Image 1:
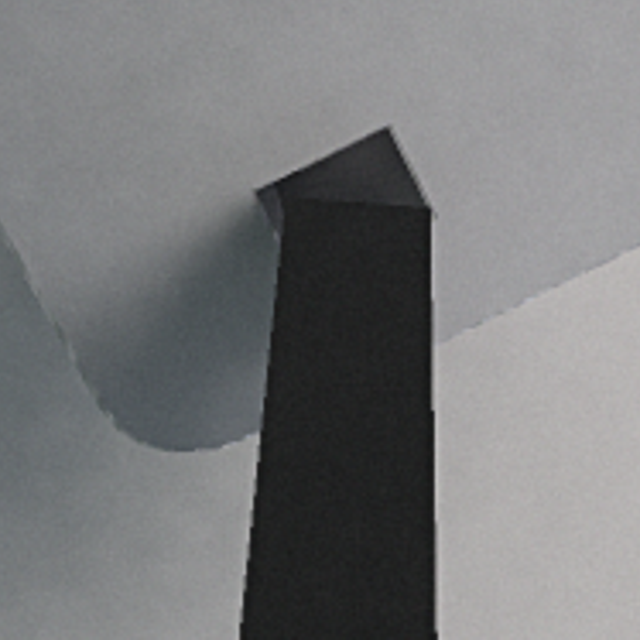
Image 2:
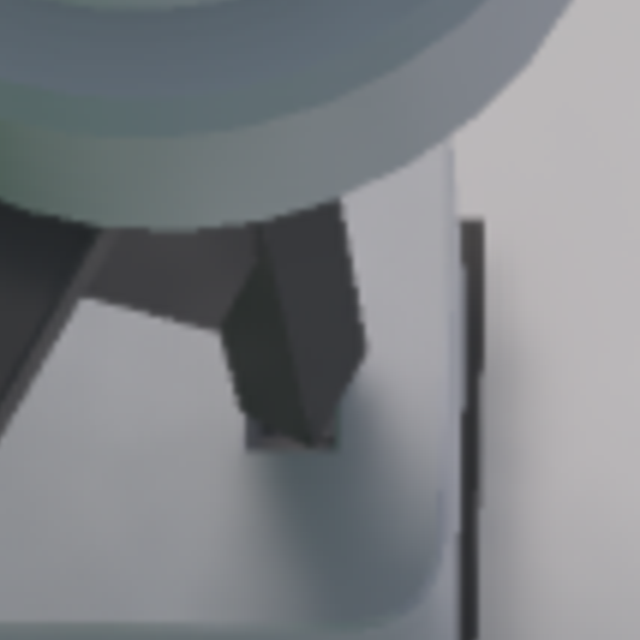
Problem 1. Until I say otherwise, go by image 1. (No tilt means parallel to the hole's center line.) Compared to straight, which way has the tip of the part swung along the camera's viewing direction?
Toward the camera
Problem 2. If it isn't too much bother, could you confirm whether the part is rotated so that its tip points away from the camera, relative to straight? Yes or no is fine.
No
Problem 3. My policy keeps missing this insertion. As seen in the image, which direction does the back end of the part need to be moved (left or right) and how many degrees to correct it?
Right, 12 degrees
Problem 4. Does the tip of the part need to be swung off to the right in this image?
No.
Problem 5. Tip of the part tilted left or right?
Right
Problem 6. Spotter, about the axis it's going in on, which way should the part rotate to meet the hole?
Counterclockwise
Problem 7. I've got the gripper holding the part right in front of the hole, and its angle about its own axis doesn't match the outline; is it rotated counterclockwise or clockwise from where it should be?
It's rotated 28° clockwise from where it should be.
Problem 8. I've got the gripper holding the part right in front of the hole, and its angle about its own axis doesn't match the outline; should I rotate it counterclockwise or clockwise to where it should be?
Rotate it 28° counterclockwise.
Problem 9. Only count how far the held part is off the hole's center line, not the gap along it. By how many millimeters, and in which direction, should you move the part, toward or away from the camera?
1.7 mm toward the camera
